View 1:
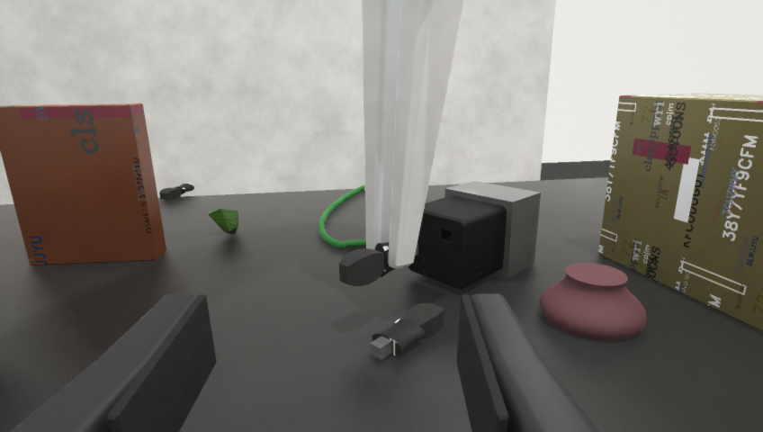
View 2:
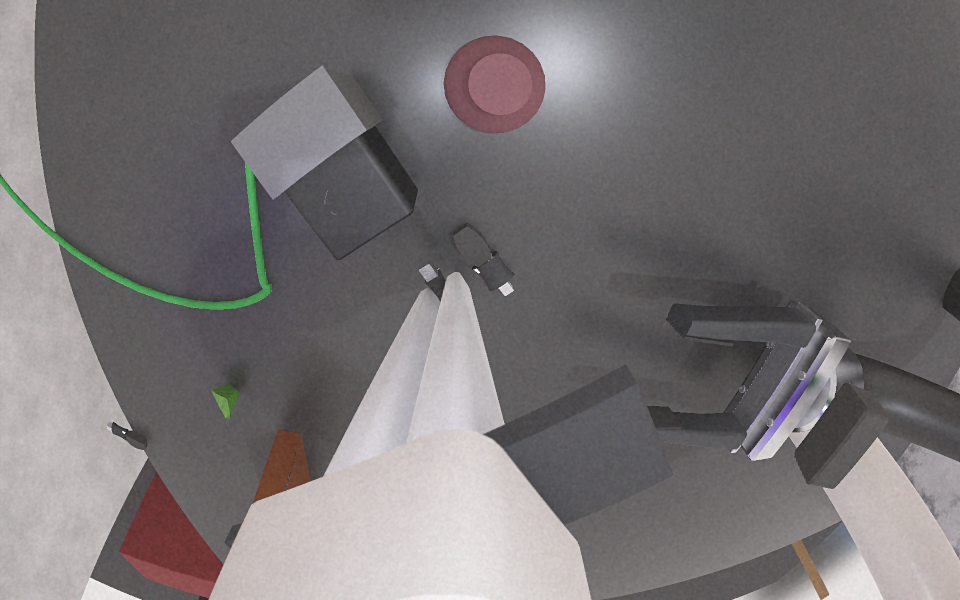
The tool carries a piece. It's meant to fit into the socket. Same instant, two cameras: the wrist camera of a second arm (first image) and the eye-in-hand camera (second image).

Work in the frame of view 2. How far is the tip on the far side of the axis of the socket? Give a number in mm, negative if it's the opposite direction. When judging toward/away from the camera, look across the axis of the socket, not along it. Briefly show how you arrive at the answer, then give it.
View 2: tip at [424, 264], socket at [392, 220]
View 1: tip at [414, 247], socket at [445, 235]
Let g be the gap along the axis, d the offset away from view 2's camera, and s the offset to the right in view 2
s ≈ 0.0 mm
In view 2 it looks 21.2 mm out along the axis: 0.98 g - 0.2 d = 21.2
In view 1 it looks 0.1 mm across the axis (down is positive): 0.72 d + 0.7 s = 0.1
Solving: g = 21.7 mm, d = 0.1 mm
Answer: +0.1
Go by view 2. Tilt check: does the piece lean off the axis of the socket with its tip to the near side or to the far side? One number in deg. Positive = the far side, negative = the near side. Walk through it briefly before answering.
Tip at [424, 264]
10 mm back along its center line: [437, 283]
If it were straight, that would be at [437, 283]
The difference has a component of 0.0 px to the far side
At about 0.93 px/mm, that's 0.0 / 0.93 = 0.0 mm
Its rear end leans asin(0.0 / 10) = 0° that way
Answer: 0
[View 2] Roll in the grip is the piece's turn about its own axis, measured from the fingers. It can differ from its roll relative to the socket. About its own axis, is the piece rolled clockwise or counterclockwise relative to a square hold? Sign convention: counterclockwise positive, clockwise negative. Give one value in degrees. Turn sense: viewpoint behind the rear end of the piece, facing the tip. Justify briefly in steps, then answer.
Across its tip, its midline runs from [418, 267] to [429, 261]
Square in the fingers, that would run from [418, 267] to [429, 261]
So it's rolled about 0°
Answer: 0
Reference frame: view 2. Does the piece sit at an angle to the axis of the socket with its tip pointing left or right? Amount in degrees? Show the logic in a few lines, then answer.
Tip at [424, 264]
10 mm back along its center line: [437, 283]
If it were straight, that would be at [437, 283]
The difference has a component of 0.1 px right
At about 2.47 px/mm, that's 0.1 / 2.47 = 0.0 mm
Its rear end leans asin(0.0 / 10) = 0° that way
Answer: 0 deg
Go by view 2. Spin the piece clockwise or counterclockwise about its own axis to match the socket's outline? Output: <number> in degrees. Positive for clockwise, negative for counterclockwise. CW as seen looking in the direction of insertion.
0
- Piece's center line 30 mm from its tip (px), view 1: [362, 267]
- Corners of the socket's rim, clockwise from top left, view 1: [441, 229], [450, 231], [450, 242], [441, 239]
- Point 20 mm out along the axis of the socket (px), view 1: [416, 246]
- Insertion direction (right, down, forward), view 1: [0.72, -0.21, 0.66]
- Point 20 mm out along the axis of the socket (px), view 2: [421, 261]
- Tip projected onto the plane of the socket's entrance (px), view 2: [393, 220]
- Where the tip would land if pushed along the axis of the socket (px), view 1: [445, 235]
